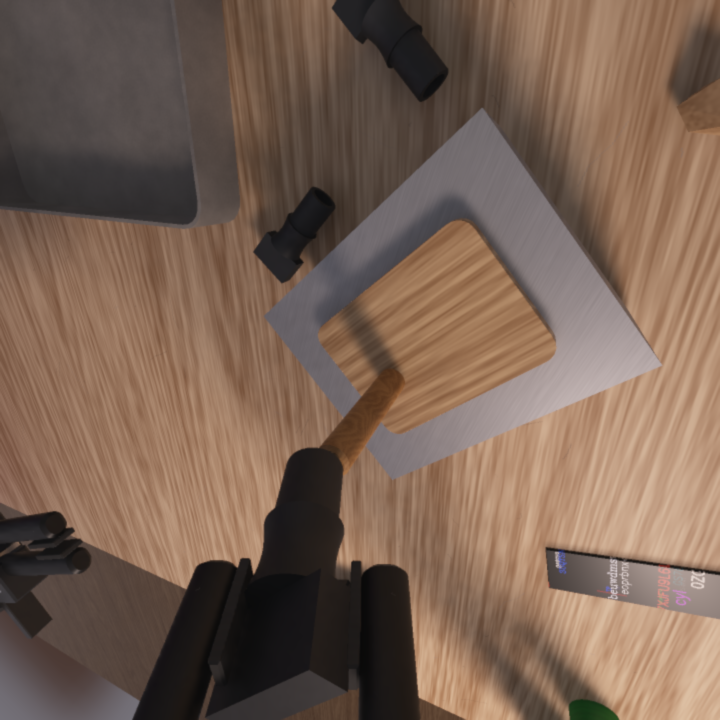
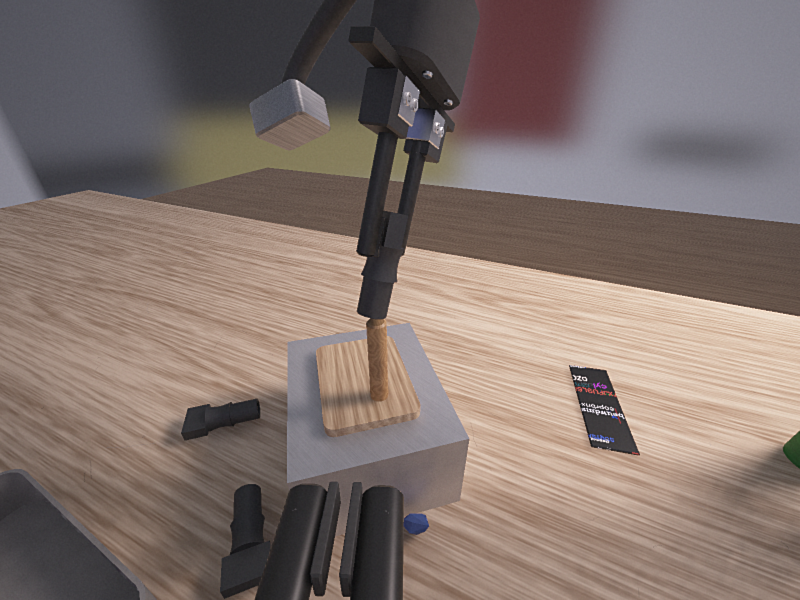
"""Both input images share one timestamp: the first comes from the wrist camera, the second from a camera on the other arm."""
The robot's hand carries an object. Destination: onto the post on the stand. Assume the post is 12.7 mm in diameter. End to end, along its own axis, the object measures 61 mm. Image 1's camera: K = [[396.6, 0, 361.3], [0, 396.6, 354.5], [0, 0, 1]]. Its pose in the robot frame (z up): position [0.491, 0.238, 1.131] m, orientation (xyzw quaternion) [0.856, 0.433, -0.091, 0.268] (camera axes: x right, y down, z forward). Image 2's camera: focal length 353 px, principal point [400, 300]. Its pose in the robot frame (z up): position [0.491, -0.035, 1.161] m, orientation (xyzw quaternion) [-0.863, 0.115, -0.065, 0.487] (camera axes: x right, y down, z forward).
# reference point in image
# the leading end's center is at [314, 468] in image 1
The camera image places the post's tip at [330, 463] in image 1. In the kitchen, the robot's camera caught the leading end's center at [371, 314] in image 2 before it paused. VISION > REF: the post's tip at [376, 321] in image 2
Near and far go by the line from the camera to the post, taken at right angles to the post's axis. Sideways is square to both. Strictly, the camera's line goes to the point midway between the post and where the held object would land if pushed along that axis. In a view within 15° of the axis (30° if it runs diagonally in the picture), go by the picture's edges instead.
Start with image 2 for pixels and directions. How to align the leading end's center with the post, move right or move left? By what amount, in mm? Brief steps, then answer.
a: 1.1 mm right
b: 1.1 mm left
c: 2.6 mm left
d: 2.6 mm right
Leading end at [371, 314], post at [376, 321]
Gap along the axis ≈ 6.2 mm
Pushed straight on, it lands at [371, 322]
Its miss has a component of 4.3 px left
Scale that way ≈ 1.63 px/mm
Offset = 4.3 / 1.63 = 2.6 mm
So: d
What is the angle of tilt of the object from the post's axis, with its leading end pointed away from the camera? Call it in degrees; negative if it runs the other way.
-17
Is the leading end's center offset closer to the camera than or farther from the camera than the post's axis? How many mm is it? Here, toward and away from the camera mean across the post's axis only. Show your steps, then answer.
Image 2: leading end at [371, 314], post at [376, 321]
Image 1: leading end at [314, 468], post at [330, 463]
Let g be the gap along the axis, d the offset away from image 2's camera, and s the offset to the right in image 2
s ≈ -2.6 mm
In image 2 it looks 4.3 mm out along the axis: 0.82 g + 0.57 d = 4.3
In image 1 it looks 4.5 mm out along the axis: 0.73 g - 0.59 d + 0.33 s = 4.5
Solving: g = 6.2 mm, d = -1.4 mm
So: 1.4 mm closer
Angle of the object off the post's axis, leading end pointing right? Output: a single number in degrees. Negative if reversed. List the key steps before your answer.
Leading end at [371, 314]
50 mm back along its center line: [388, 231]
If it were straight, that would be at [367, 235]
The difference has a component of 21.8 px right
At about 1.82 px/mm, that's 21.8 / 1.82 = 12.0 mm
Its tail end leans asin(12.0 / 50) = 14° that way, so its leading end points left
So: -14
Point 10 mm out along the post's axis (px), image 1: [316, 482]
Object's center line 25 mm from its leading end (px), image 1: [303, 536]
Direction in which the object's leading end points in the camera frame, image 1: [0.02, -0.46, 0.89]
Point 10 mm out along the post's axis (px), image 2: [375, 307]
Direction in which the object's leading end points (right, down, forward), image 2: [-0.21, 0.95, 0.22]
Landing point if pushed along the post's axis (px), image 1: [323, 457]
